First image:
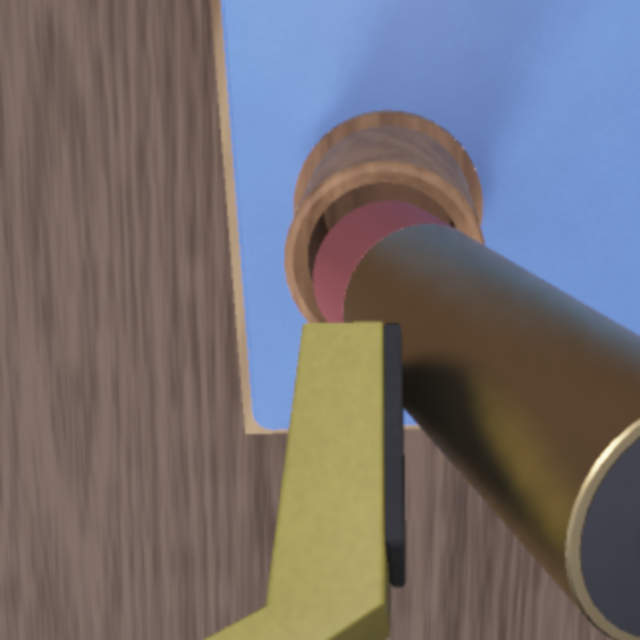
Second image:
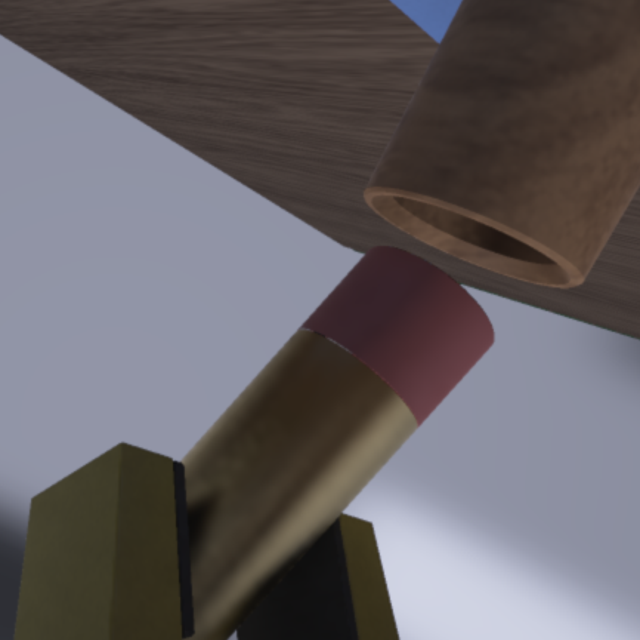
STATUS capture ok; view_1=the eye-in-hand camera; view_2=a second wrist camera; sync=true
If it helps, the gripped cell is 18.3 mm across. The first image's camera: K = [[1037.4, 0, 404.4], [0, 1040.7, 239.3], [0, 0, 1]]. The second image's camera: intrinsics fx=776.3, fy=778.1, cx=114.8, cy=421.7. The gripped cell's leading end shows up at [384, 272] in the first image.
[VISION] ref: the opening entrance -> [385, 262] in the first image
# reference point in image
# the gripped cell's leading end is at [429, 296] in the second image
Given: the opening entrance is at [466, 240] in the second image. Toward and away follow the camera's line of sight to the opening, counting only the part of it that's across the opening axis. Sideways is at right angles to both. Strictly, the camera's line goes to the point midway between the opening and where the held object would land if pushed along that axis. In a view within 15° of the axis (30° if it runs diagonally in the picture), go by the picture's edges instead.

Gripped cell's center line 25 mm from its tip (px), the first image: [461, 336]
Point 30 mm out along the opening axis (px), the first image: [380, 342]
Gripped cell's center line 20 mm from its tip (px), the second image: [318, 420]
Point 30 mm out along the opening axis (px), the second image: [343, 463]
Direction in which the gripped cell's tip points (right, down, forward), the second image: [0.67, -0.75, -0.01]
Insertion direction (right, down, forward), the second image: [0.43, -0.88, -0.19]
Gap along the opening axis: 7.4 mm
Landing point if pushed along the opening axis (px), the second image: [461, 239]
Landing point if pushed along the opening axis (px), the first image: [385, 256]
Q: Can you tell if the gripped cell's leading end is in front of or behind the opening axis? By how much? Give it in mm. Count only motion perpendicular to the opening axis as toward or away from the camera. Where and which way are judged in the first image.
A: 0.7 mm in front
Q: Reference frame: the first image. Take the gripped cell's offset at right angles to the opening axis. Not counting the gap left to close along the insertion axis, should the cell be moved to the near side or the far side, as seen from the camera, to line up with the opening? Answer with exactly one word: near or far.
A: far
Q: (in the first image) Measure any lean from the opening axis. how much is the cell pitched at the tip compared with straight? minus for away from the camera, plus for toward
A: -2°
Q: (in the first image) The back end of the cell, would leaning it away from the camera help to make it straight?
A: Yes
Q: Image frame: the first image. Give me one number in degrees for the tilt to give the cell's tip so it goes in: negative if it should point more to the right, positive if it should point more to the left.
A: -19°
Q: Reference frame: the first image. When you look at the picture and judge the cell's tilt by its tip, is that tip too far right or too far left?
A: The tip is too far left.
